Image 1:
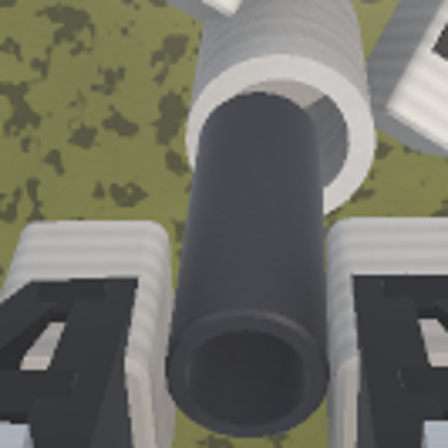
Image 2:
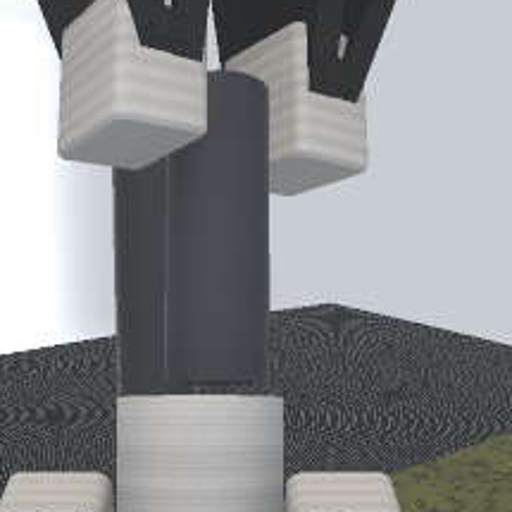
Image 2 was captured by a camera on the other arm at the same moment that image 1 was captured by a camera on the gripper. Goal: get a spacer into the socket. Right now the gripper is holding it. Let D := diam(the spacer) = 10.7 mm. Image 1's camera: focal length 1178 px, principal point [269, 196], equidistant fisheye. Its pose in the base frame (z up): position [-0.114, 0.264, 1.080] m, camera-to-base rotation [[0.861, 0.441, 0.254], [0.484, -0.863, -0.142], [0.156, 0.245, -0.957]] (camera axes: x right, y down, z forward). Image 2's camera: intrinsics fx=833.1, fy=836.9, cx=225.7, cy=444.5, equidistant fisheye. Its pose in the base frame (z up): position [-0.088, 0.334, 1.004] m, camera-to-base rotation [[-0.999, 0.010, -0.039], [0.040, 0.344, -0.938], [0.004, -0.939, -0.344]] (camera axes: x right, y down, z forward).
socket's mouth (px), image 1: [280, 142]
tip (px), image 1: [259, 148]
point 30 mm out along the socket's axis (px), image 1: [278, 353]
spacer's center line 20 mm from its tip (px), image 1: [252, 278]
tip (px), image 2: [216, 382]
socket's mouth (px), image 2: [200, 397]
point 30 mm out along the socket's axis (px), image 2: [201, 111]
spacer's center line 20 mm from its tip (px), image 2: [218, 190]
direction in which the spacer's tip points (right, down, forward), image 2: [-0.01, 1.00, 0.03]
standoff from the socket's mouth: 1.5 mm
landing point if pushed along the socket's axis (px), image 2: [216, 397]
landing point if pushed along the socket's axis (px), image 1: [259, 140]
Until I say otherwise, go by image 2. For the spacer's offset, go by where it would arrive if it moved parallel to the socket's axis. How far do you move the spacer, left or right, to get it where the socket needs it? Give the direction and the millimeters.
1.7 mm left
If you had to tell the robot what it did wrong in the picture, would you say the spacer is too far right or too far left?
I'd say it's too far right.
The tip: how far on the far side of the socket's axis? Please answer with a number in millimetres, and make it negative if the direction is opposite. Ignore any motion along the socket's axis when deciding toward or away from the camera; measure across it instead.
0.7
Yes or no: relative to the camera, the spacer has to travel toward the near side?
Yes
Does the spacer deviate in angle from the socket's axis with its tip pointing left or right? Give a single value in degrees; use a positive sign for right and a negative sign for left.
0
